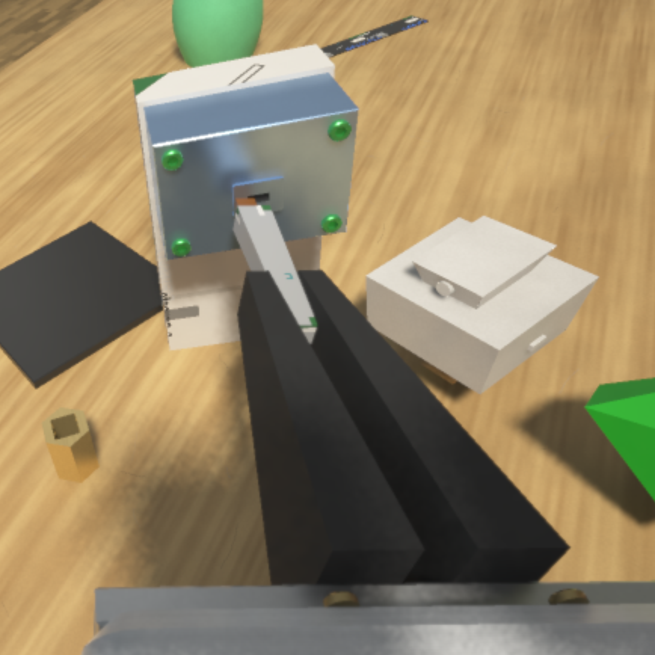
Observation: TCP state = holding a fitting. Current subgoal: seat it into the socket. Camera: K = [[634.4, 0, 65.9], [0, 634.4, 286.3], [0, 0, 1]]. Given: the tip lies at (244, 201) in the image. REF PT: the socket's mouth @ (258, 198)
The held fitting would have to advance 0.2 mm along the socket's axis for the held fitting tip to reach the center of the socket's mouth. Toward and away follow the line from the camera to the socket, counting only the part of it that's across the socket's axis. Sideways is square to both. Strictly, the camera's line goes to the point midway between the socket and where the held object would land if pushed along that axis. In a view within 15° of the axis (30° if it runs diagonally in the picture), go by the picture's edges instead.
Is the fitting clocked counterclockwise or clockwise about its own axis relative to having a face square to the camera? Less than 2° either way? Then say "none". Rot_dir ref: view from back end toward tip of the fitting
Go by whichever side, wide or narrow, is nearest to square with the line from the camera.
Clockwise
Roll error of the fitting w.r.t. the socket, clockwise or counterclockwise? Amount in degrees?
Clockwise, 10°
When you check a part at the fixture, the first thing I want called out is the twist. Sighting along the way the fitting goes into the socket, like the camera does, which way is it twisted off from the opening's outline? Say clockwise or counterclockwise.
clockwise
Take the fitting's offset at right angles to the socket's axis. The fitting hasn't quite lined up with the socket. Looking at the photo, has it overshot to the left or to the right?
It has overshot to the left.
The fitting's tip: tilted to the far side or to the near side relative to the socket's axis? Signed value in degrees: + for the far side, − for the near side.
+1
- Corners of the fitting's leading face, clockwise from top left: (235, 198), (254, 198), (252, 203), (234, 204)
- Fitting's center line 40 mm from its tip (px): (276, 277)
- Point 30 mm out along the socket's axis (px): (283, 254)
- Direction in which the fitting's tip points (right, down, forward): [-0.01, -0.63, 0.77]
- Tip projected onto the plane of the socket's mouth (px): (244, 200)
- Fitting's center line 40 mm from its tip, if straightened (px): (276, 279)
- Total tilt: 1°
